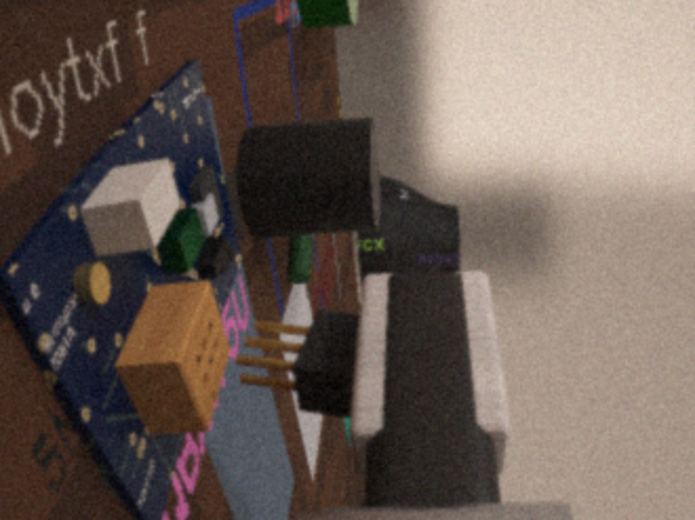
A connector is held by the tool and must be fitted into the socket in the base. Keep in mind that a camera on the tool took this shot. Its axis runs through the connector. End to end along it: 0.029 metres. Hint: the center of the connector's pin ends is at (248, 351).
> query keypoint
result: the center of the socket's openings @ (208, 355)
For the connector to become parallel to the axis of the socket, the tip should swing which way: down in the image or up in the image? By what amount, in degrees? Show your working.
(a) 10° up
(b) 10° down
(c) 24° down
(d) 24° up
Tip at (248, 351)
10 mm back along its center line: (318, 360)
If it were straight, that would be at (320, 347)
The difference has a component of 12.8 px down in the image
At about 7.49 px/mm, that's 12.8 / 7.49 = 1.7 mm
Its rear end leans asin(1.7 / 10) = 10° that way, so its tip points up in the image
Answer: b
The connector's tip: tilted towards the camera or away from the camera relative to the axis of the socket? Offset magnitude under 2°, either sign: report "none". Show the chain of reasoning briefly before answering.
Tip at (248, 351)
10 mm back along its center line: (318, 360)
If it were straight, that would be at (320, 347)
The difference has a component of 1.1 px towards the camera
At about 1.29 px/mm, that's 1.1 / 1.29 = 0.9 mm
Its rear end leans asin(0.9 / 10) = 5° that way, so its tip points away from the camera
Answer: away
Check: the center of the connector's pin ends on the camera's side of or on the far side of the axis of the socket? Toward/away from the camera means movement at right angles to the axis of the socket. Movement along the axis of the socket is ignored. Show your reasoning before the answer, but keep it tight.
Tip at (248, 351), socket at (208, 355)
Gap along the axis ≈ 6.7 mm
Pushed straight in, it lands at (203, 354)
Its miss has a component of 5.4 px towards the camera
Scale that way ≈ 2.42 px/mm
Offset = 5.4 / 2.42 = 2.2 mm
Answer: camera's side
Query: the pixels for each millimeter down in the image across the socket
7.0
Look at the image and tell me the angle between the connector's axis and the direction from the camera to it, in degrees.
69
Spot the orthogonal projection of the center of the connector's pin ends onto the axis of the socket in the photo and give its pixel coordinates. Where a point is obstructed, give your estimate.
(253, 352)
